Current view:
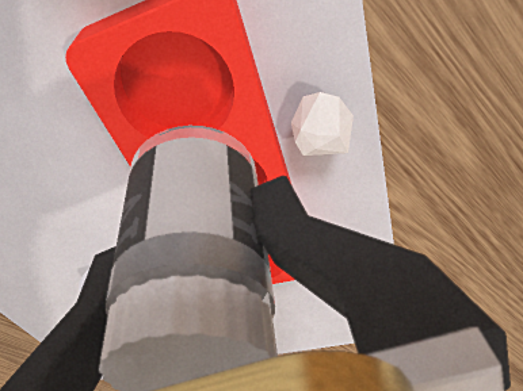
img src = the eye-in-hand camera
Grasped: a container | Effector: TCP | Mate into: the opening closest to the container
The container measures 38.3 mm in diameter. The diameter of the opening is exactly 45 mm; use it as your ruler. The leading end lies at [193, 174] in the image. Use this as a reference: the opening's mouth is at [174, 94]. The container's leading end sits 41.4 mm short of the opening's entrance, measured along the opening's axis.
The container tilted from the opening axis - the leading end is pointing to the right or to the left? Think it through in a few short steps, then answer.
Leading end at [193, 174]
50 mm back along its center line: [190, 319]
If it were straight, that would be at [179, 313]
The difference has a component of 12.5 px to the right
At about 4.46 px/mm, that's 12.5 / 4.46 = 2.8 mm
Its tail end leans asin(2.8 / 50) = 3° that way, so its leading end points to the left
So: Left
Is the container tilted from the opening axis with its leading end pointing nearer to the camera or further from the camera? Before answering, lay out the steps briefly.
If it were straight, the container would be seen about 38° from end-on
It's seen about 40° from end-on
Its tail end leans 40 - 38 = 2° further from the camera, so its leading end points nearer to the camera
So: Nearer
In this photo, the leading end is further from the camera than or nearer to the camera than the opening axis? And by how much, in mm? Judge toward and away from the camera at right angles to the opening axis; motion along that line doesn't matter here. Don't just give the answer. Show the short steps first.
Leading end at [193, 174], opening at [174, 94]
Gap along the axis ≈ 41.4 mm
Pushed straight in, it lands at [200, 107]
Its miss has a component of 8.9 px further from the camera
Scale that way ≈ 2.43 px/mm
Offset = 8.9 / 2.43 = 3.7 mm
So: Further, 3.7 mm
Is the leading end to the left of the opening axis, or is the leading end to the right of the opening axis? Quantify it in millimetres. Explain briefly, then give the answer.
Leading end at [193, 174], opening at [174, 94]
Gap along the axis ≈ 41.4 mm
Pushed straight in, it lands at [200, 107]
Its miss has a component of 27.8 px to the right
Scale that way ≈ 2.65 px/mm
Offset = 27.8 / 2.65 = 10.5 mm
So: Right, 10.5 mm
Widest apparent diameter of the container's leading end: 111 px
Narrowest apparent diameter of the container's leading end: 85 px
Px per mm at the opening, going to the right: 2.7
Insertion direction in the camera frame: [0.05, -0.71, 0.71]
